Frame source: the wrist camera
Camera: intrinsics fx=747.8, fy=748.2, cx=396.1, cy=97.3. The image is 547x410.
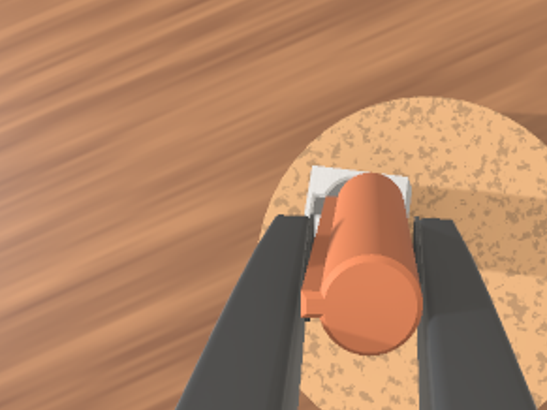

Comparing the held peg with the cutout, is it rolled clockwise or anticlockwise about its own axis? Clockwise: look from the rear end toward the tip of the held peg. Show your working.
Across its tip, its midline runs from (335, 204) to (405, 205)
Matched to the cutout, that would run from (335, 200) to (405, 209)
So it's rolled about 5° anticlockwise
Answer: anticlockwise
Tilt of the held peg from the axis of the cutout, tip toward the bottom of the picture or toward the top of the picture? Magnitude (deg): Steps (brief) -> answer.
Tip at (370, 204)
50 mm back along its center line: (370, 269)
If it were straight, that would be at (344, 171)
The difference has a component of 95.4 px toward the bottom of the picture
At about 5.34 px/mm, that's 95.4 / 5.34 = 17.9 mm
Its rear end leans asin(17.9 / 50) = 21° that way, so its tip points toward the top of the picture
Answer: 21 deg up
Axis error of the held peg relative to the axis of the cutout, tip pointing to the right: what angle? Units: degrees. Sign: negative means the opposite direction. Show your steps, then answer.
Tip at (370, 204)
50 mm back along its center line: (370, 269)
If it were straight, that would be at (344, 171)
The difference has a component of 25.2 px to the right
At about 5.27 px/mm, that's 25.2 / 5.27 = 4.8 mm
Its rear end leans asin(4.8 / 50) = 6° that way, so its tip points to the left
Answer: -6
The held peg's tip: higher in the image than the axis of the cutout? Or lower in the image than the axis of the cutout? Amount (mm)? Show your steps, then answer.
Tip at (370, 204), cutout at (354, 209)
Gap along the axis ≈ 14.9 mm
Pushed straight in, it lands at (375, 211)
Its miss has a component of 2.1 px toward the bottom of the picture
Scale that way ≈ 3.67 px/mm
Offset = 2.1 / 3.67 = 0.6 mm
Answer: 0.6 mm lower
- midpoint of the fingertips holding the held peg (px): (364, 238)
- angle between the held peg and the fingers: 30 deg
